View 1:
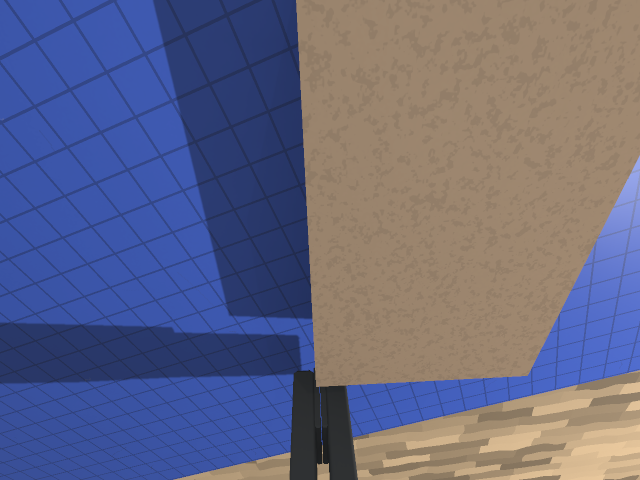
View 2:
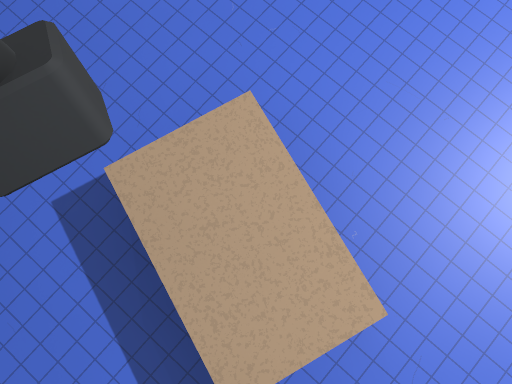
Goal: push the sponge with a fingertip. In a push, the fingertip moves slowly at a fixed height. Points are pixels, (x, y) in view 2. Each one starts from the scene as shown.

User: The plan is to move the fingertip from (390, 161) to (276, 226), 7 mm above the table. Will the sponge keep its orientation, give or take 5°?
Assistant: Yes.

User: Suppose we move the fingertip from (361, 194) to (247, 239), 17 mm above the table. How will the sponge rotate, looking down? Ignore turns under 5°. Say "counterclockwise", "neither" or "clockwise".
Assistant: neither

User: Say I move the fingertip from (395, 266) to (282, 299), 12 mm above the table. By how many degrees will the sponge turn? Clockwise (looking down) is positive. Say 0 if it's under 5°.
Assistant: 23

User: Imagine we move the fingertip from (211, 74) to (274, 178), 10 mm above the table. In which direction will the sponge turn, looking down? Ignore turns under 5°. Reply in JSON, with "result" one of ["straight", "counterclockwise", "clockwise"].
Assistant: {"result": "clockwise"}

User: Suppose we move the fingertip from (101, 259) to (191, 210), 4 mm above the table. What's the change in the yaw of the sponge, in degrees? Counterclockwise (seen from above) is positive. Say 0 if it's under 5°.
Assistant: -18

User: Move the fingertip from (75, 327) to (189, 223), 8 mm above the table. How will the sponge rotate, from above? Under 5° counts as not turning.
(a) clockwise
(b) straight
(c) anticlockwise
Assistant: a
